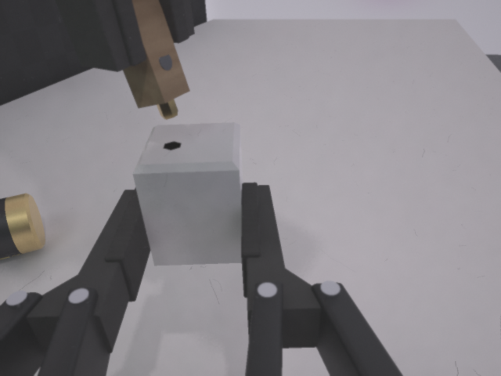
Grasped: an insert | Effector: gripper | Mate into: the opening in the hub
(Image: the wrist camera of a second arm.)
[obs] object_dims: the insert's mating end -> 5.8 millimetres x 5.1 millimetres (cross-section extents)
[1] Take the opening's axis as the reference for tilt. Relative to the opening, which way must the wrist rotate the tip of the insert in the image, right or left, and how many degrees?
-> Left, 11.5 degrees
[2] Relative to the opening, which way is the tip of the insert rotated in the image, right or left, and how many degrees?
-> Right, 11.5 degrees
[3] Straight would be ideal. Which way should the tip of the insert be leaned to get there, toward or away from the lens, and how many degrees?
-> Away from the lens, 13.3°
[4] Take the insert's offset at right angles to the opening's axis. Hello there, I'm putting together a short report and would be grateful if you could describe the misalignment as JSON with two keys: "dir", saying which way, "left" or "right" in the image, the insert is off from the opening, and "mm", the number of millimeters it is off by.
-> {"dir": "right", "mm": 1.0}
